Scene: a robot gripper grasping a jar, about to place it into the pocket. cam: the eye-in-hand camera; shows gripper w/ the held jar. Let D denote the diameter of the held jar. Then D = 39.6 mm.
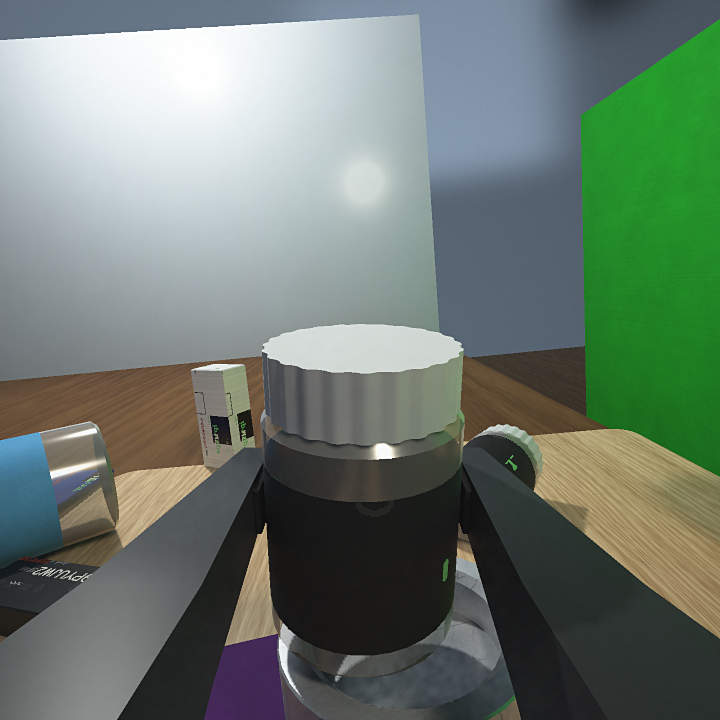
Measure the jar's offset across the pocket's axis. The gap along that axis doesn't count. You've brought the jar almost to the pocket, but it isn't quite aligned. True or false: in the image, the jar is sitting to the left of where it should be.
True
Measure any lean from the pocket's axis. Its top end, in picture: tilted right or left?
right
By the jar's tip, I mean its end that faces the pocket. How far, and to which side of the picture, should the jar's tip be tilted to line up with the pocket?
4.9° to the right
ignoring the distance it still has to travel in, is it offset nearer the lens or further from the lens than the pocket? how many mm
further from the lens, 1.2 mm
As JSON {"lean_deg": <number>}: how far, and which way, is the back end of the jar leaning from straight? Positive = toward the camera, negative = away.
{"lean_deg": 7.0}
